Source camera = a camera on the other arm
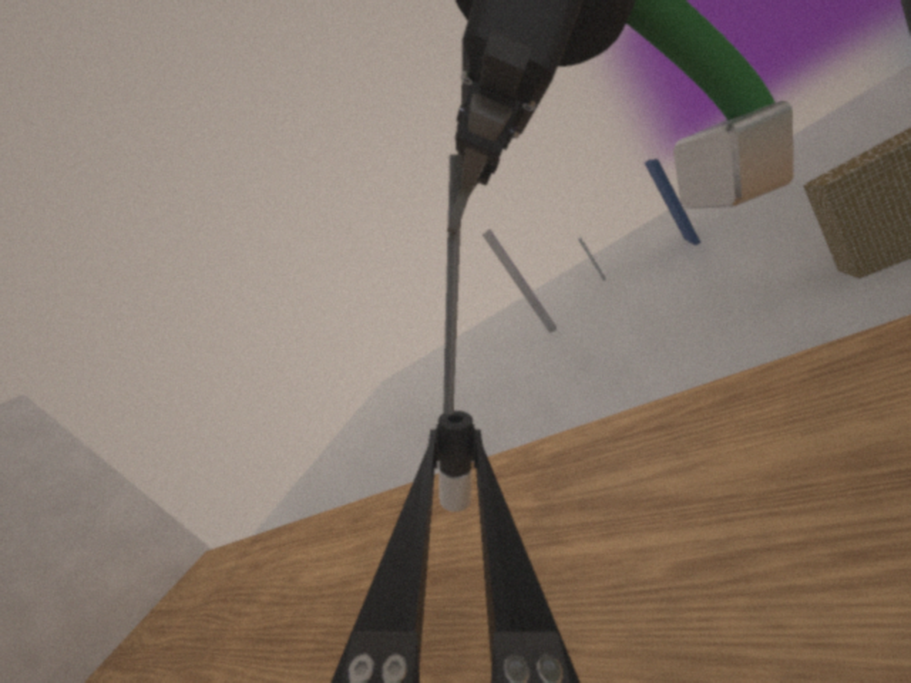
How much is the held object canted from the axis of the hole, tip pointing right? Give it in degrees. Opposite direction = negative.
-2
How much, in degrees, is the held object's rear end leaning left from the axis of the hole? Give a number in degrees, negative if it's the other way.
-2
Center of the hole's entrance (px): (455, 418)
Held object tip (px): (448, 411)
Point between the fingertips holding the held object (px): (451, 233)
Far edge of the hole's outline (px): (455, 414)
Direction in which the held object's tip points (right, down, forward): [-0.04, 0.94, 0.33]
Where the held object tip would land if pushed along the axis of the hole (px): (448, 418)
